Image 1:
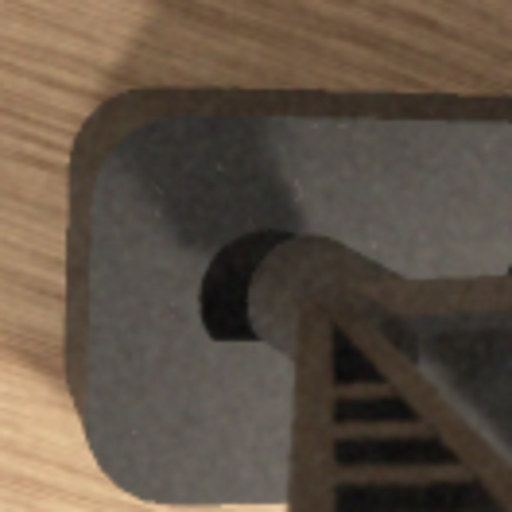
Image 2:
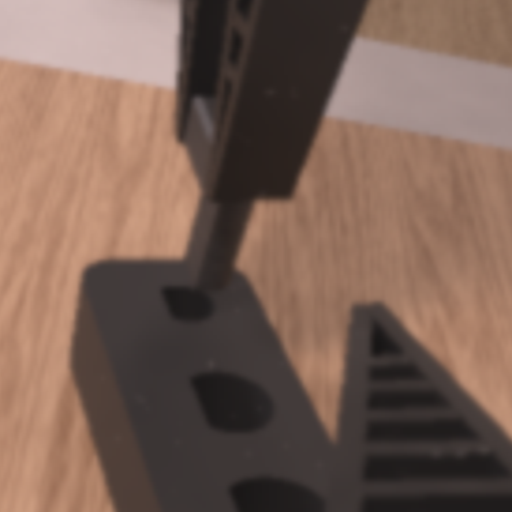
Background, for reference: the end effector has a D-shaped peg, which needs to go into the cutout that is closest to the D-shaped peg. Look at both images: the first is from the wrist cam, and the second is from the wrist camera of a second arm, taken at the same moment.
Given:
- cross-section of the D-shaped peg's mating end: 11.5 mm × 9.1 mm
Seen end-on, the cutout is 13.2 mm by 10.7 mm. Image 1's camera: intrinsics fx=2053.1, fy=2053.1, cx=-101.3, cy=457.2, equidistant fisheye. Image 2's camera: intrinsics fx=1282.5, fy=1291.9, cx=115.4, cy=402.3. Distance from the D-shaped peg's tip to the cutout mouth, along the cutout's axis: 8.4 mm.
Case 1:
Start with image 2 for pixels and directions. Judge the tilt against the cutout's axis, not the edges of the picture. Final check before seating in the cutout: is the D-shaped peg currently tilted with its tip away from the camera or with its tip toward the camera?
It is tilted with its tip 10° away from the camera.
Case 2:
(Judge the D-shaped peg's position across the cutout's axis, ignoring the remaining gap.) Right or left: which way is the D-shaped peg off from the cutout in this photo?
It's off to the right.
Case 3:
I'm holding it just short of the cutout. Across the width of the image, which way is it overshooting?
To the right.
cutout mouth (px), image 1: [267, 298]
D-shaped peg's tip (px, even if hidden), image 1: [304, 296]
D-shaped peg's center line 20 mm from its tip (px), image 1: [398, 355]
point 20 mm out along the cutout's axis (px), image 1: [312, 351]
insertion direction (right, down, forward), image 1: [-0.02, -0.29, 0.96]
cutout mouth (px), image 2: [184, 303]
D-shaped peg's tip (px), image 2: [203, 273]
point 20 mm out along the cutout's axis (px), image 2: [202, 219]
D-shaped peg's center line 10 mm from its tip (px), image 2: [214, 237]
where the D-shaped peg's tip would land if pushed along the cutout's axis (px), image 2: [196, 307]
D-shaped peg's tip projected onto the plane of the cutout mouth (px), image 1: [286, 276]
